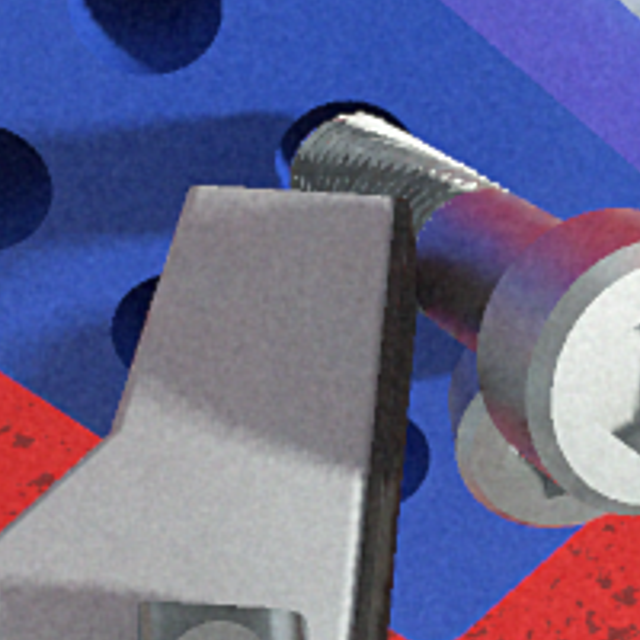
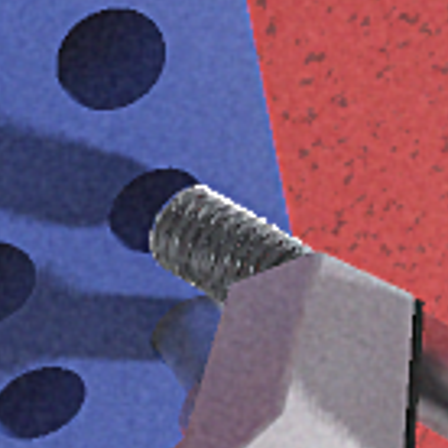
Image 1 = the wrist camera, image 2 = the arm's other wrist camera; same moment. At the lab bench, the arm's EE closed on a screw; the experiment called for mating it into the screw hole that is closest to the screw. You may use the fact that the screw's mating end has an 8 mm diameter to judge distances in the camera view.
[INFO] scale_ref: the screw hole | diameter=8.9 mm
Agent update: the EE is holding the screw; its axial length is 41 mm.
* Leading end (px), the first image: [348, 177]
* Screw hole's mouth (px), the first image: [347, 164]
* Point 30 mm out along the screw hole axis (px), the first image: [373, 434]
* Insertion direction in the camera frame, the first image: [-0.15, -0.47, 0.87]
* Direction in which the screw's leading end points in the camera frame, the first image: [-0.43, -0.23, 0.87]
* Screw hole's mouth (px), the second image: [157, 211]
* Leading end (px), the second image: [181, 225]
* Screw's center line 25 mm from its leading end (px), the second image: [411, 360]
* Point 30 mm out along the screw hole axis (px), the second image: [320, 434]
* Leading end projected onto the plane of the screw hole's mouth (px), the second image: [163, 201]
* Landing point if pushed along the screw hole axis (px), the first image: [346, 150]
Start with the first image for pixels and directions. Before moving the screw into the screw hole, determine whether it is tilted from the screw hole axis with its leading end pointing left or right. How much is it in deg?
Left, 18°
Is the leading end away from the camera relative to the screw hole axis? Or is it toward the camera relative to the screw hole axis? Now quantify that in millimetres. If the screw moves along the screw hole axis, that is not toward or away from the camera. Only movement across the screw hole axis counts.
Toward, 1.0 mm
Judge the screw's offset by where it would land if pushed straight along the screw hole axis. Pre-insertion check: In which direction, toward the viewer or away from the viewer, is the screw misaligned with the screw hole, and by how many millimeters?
Toward the viewer, 1.0 mm
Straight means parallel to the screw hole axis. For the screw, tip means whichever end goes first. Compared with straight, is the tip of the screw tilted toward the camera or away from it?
The tip is tilted 12° away from the camera.
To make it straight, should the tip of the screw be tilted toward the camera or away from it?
The tip should be tilted 12° toward the camera.
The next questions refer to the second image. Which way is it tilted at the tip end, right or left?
left
